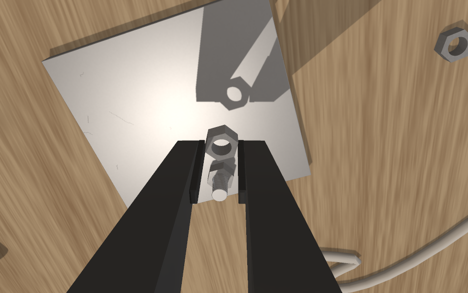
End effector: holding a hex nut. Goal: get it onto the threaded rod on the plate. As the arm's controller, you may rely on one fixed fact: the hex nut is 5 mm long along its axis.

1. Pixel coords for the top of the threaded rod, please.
(219, 195)
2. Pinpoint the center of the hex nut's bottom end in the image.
(221, 138)
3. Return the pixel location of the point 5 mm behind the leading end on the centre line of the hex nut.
(221, 147)
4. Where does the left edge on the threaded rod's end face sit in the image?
(211, 194)
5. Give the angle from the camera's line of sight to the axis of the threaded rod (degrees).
37°
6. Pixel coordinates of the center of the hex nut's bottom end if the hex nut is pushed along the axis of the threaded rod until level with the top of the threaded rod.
(221, 134)
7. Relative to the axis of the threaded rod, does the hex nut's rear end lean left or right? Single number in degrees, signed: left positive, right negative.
-3
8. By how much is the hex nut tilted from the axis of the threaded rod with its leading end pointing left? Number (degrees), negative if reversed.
3
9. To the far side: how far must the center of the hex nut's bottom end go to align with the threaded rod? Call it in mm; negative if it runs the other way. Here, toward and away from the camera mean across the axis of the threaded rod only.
25.2
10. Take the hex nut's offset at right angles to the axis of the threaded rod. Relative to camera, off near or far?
Near
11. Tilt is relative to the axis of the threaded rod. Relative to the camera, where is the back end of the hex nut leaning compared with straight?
Away from the camera
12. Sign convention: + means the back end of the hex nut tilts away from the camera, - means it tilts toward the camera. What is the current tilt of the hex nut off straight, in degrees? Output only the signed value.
+8
